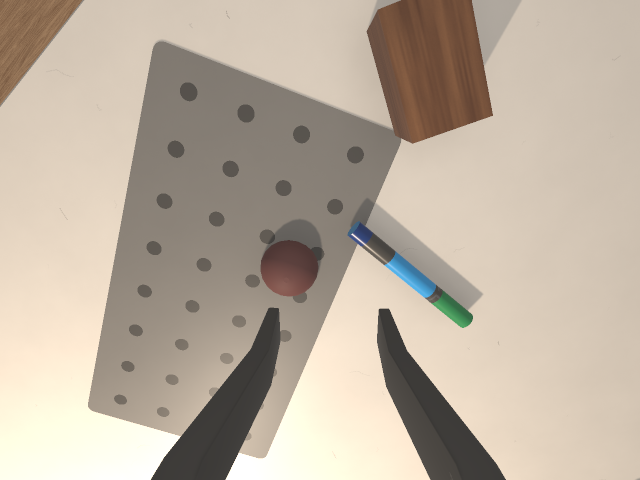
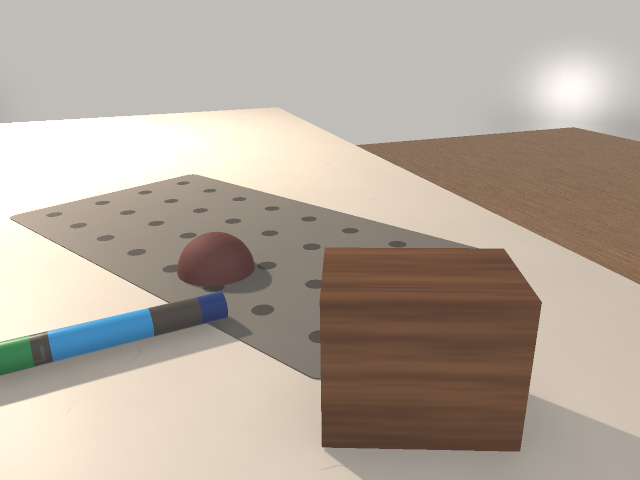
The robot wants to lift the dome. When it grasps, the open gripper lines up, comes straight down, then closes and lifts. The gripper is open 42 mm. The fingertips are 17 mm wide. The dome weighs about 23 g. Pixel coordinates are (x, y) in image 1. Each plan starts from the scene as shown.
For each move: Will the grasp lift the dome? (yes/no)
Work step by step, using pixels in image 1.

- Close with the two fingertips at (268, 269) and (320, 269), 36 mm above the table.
Way in: clear.
Between the pads: nothing. They close 10 mm short of it.
Answer: no

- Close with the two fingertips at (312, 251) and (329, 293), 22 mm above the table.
Way in: clear.
Between the pads: nothing. They close 5 mm short of it.
Answer: no
